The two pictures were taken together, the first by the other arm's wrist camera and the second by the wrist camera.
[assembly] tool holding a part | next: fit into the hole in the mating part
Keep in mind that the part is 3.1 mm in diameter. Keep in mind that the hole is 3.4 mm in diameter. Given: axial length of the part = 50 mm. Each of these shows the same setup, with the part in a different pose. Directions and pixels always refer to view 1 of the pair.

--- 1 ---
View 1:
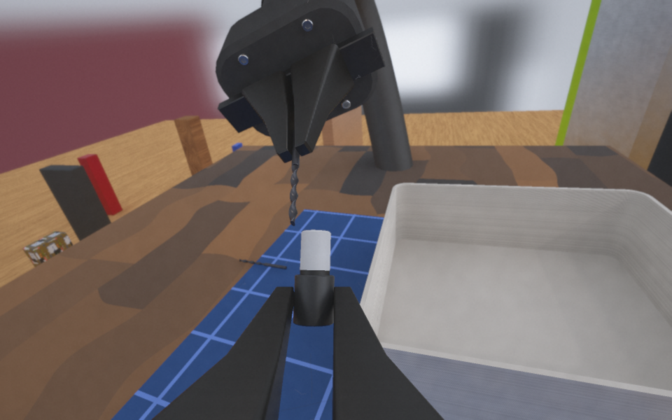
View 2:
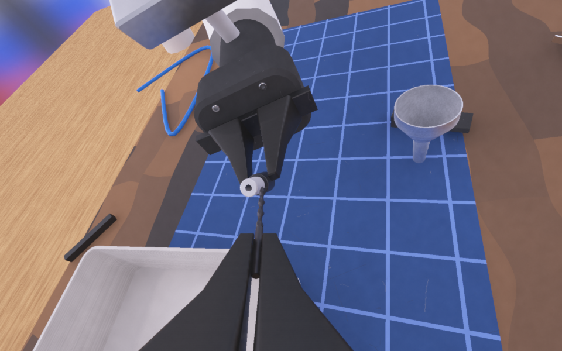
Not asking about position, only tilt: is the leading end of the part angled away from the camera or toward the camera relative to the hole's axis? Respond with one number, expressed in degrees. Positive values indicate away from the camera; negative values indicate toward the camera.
-29
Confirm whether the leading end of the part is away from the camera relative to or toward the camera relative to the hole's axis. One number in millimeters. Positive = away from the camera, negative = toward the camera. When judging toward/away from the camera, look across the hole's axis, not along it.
3.6
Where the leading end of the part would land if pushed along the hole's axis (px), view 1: [292, 232]

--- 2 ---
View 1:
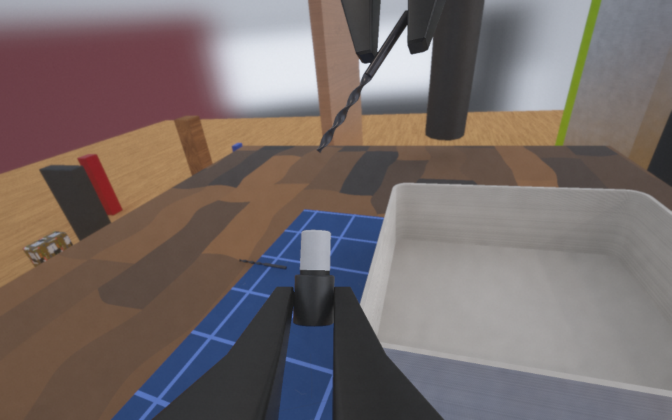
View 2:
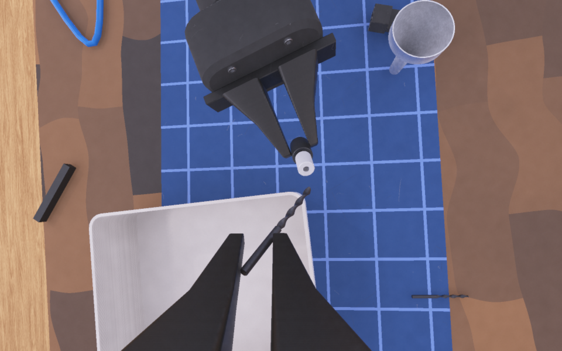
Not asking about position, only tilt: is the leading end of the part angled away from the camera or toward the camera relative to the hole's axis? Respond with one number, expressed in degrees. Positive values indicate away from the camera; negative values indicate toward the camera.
16
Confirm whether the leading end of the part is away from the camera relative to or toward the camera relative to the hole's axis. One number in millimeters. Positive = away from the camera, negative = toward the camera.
-5.8
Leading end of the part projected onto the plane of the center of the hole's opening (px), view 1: [316, 229]

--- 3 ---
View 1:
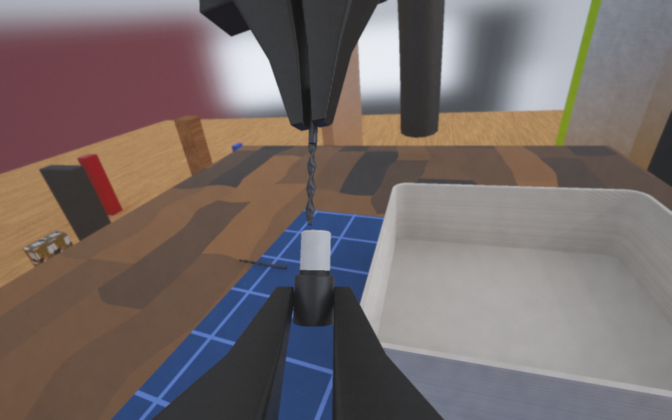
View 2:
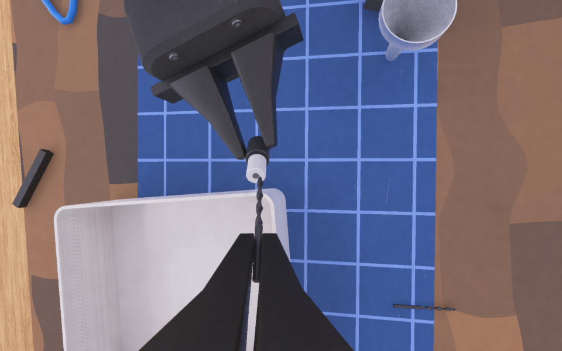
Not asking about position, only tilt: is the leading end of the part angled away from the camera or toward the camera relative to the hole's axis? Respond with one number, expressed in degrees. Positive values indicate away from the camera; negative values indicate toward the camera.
-3
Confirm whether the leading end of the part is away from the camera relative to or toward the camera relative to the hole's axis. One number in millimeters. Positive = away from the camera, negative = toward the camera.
0.8
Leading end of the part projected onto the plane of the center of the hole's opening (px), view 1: [309, 231]
